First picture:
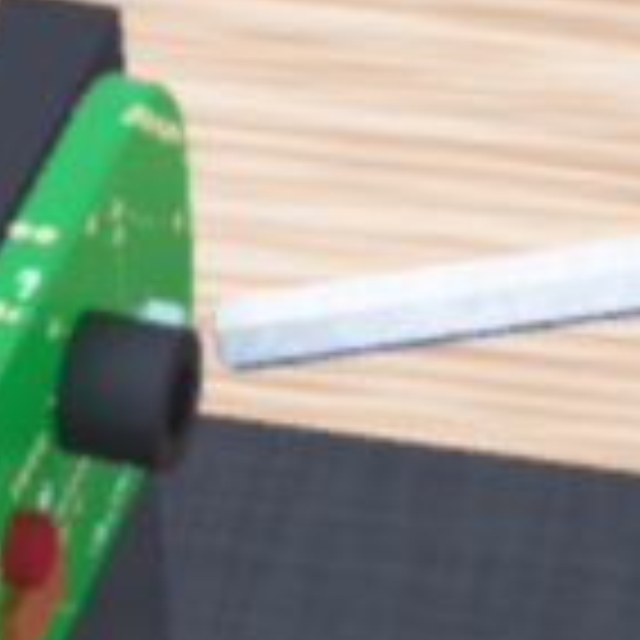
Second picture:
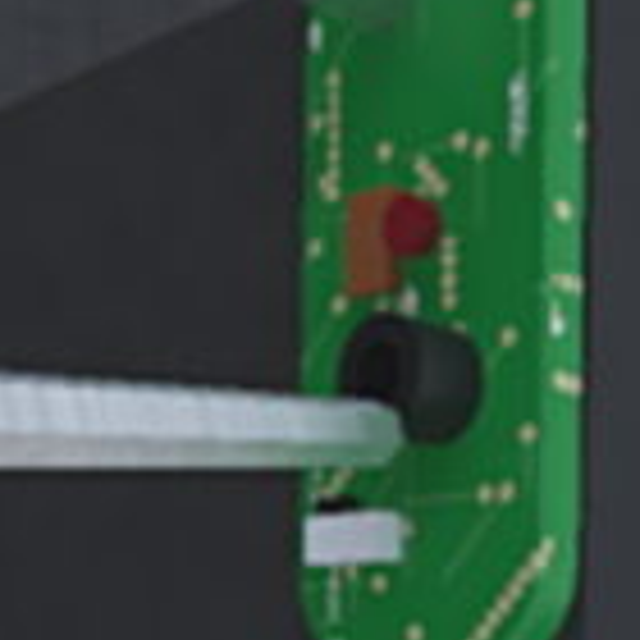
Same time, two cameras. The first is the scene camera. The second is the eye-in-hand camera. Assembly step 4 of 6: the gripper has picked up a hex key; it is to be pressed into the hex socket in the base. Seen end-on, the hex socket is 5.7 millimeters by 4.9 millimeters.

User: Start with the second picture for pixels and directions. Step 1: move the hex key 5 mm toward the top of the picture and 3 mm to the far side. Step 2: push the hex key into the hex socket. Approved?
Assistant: Not yet. Swing the hex key's rear end 3 deg toward the top of the picture and 19 deg to the far side, pivoting on its tip. Twist it 10 deg clockwise, as seen from its rear end. Then make that move, and push it straight in.
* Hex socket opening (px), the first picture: [180, 401]
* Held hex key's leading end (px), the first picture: [224, 337]
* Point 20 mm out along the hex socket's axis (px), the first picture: [475, 462]
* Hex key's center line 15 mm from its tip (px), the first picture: [441, 305]
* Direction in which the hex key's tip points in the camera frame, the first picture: [-0.95, 0.08, 0.29]
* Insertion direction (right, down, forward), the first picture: [-0.96, -0.22, 0.15]
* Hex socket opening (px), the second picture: [377, 372]
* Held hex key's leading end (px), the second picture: [377, 434]
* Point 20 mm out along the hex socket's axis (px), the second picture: [160, 323]
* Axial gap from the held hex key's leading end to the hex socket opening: 1 mm
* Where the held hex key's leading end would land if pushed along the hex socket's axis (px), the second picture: [390, 437]
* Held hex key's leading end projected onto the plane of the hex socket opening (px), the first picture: [203, 332]
